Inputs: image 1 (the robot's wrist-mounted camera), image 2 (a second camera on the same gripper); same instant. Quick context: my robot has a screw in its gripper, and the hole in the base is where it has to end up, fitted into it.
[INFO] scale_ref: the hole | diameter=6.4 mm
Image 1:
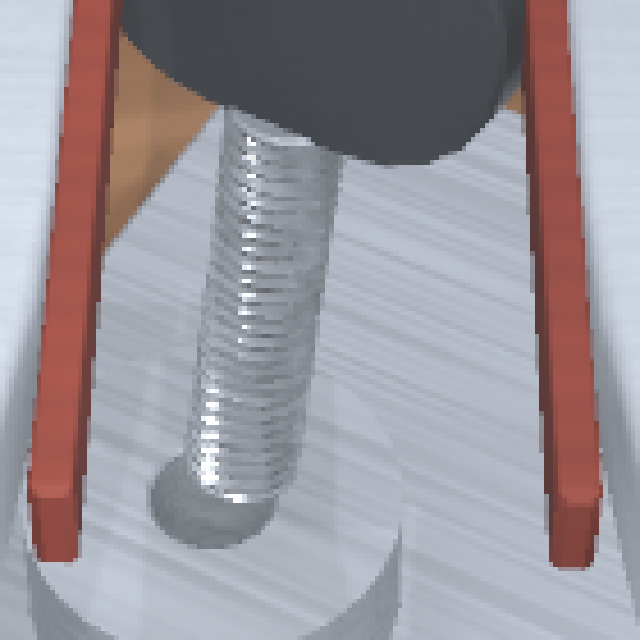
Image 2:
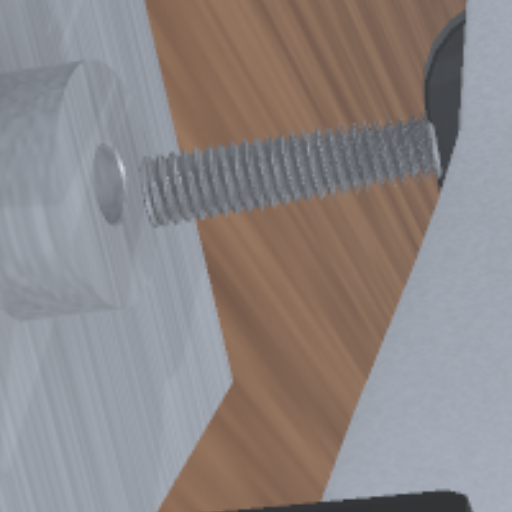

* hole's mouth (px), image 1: [212, 493]
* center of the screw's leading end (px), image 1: [240, 464]
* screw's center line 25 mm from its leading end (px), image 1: [293, 73]
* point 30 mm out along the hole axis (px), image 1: [201, 88]
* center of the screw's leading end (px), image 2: [148, 192]
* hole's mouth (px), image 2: [110, 183]
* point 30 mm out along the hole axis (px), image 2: [482, 132]
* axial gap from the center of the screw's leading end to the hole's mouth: 3 mm
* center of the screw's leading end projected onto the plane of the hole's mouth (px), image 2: [117, 197]
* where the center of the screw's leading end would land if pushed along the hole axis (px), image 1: [241, 495]

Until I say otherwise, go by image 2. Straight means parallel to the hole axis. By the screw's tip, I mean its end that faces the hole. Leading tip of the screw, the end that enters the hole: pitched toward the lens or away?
Toward the lens

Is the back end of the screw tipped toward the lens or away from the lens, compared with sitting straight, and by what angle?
Away from the lens, 11°

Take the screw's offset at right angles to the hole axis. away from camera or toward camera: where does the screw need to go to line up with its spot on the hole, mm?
toward camera, 1 mm

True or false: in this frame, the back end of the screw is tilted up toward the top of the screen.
True

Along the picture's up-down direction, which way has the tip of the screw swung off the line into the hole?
Downward

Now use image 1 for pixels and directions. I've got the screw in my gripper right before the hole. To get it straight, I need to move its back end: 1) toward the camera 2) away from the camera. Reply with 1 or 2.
1

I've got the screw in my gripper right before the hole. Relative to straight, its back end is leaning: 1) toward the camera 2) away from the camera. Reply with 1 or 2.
2
